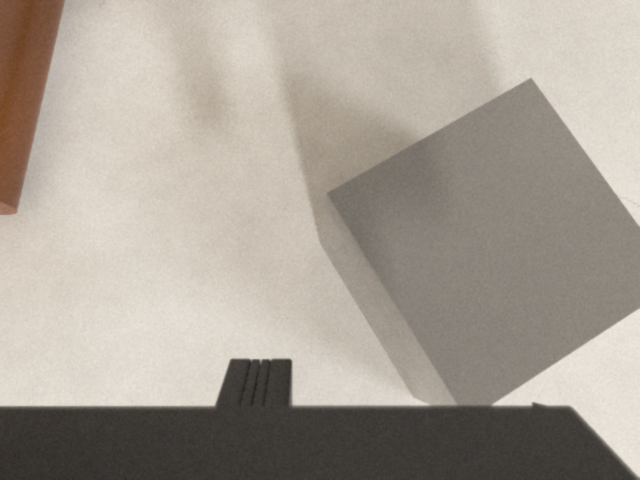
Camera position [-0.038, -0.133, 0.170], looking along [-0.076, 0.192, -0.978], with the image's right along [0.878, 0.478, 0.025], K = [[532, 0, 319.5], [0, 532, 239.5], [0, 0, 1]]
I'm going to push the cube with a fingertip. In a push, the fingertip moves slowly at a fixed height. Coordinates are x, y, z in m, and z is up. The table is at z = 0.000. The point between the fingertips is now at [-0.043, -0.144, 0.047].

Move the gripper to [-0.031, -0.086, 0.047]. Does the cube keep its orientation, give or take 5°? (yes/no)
no

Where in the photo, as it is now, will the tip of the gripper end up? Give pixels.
[423, 192]

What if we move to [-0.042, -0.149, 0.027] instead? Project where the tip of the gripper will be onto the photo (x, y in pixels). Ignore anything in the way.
[262, 401]

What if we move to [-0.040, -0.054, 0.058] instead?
[459, 47]

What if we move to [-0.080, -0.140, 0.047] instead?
[130, 288]
